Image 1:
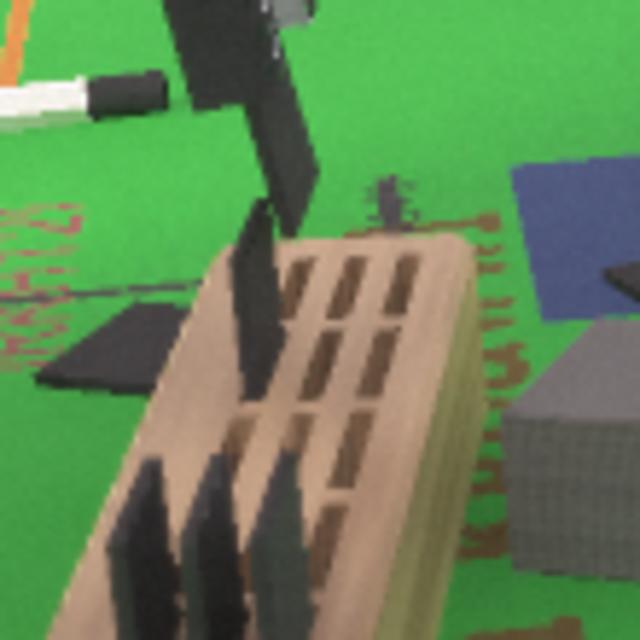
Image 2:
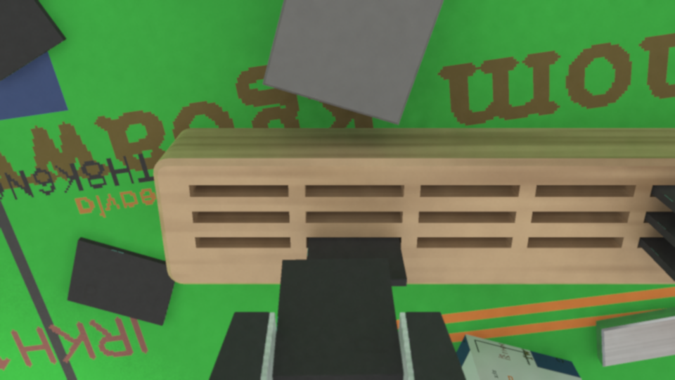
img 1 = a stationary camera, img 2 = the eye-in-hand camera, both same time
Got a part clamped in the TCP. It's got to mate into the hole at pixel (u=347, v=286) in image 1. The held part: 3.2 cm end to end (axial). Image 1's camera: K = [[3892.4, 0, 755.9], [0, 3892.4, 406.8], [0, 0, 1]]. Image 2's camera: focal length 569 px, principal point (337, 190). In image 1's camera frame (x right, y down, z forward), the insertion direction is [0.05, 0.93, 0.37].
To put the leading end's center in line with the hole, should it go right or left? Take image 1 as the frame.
Right
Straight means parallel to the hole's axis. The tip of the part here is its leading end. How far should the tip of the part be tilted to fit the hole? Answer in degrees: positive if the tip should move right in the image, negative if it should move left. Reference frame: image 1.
-10°
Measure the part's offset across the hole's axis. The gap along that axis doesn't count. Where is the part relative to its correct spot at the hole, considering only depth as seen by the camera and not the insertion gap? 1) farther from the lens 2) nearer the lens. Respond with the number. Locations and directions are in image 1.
2
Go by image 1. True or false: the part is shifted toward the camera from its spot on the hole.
True
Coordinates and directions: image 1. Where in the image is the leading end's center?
(302, 206)
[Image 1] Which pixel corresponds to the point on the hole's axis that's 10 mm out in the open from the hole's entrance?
(341, 217)
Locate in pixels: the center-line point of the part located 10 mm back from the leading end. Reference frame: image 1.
(280, 135)
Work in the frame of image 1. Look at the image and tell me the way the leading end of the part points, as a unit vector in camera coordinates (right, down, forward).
[0.23, 0.90, 0.38]
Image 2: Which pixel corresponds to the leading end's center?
(335, 261)
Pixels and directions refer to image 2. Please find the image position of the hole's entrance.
(241, 217)
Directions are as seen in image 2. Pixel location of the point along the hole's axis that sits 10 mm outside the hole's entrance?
(234, 235)
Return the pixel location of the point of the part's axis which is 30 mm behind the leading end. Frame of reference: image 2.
(338, 370)
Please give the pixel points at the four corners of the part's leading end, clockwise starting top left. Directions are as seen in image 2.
(282, 259), (387, 257), (387, 264), (282, 265)
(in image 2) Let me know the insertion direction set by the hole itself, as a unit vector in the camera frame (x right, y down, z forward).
[0.00, -0.41, 0.91]
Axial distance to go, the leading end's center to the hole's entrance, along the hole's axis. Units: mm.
20 mm
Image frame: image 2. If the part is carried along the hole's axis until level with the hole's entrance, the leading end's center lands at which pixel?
(335, 221)
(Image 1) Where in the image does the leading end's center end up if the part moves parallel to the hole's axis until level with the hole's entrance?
(316, 351)
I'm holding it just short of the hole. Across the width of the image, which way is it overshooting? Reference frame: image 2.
To the right.
